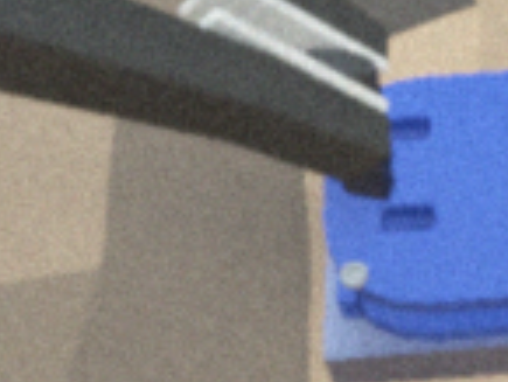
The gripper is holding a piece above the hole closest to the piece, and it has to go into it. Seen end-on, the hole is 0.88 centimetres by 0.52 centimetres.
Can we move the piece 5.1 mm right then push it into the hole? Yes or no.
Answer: No. Swing the piece's rear end 3 degrees to the far side, pivoting on its bottom. Roll it 18 degrees counterclockwise, as seen from its rear end. Then make that move, and slide it straight in.
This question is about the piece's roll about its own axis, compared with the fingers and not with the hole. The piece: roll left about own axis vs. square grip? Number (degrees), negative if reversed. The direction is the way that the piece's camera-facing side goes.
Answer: 18
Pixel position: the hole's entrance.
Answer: (408, 217)
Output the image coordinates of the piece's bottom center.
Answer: (370, 187)
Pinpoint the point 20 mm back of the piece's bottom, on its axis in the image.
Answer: (351, 112)
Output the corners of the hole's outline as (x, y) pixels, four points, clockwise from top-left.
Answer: (381, 206), (434, 202), (435, 228), (382, 233)
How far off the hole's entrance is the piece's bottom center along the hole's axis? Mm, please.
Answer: 10.1 mm
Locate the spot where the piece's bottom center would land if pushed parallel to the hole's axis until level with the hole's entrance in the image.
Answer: (377, 222)
